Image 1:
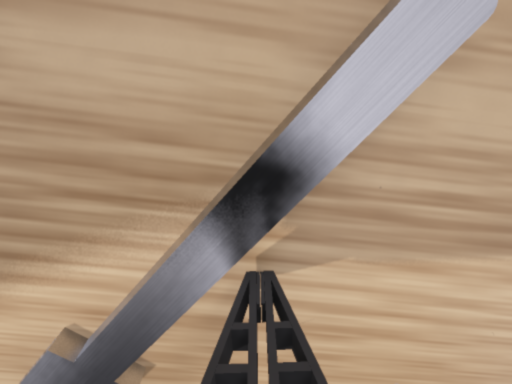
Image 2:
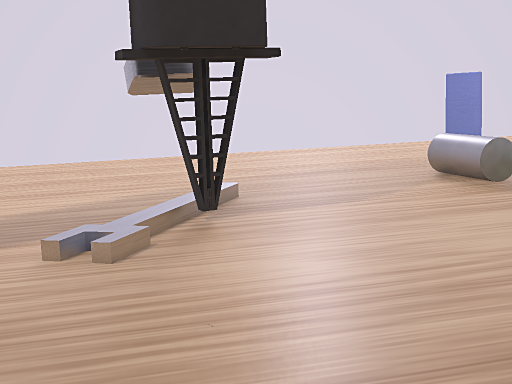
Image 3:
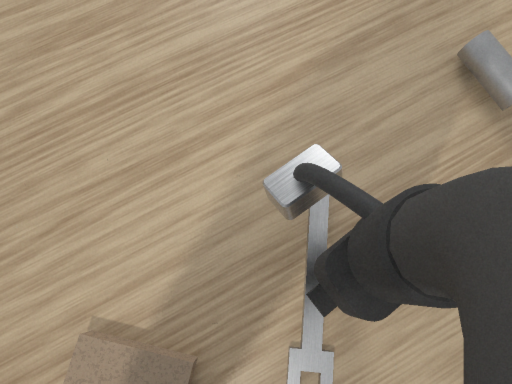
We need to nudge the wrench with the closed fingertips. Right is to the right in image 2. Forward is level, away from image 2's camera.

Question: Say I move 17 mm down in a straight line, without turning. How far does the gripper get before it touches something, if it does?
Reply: About 7 mm
